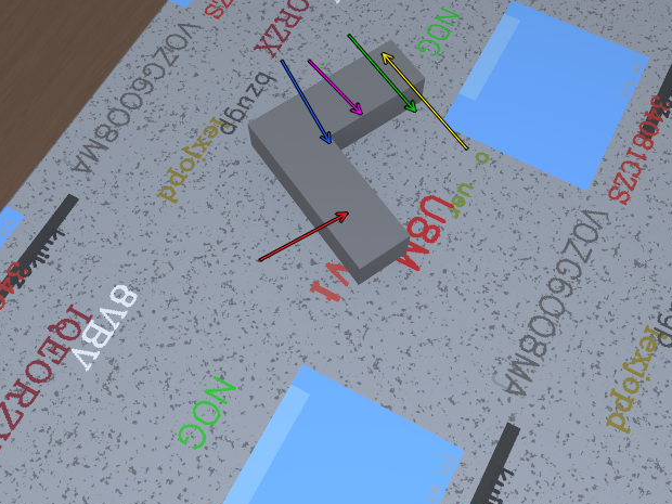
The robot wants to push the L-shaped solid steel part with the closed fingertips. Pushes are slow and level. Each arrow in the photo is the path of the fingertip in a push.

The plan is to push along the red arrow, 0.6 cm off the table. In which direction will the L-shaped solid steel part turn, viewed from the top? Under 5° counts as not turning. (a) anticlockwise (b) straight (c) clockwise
a
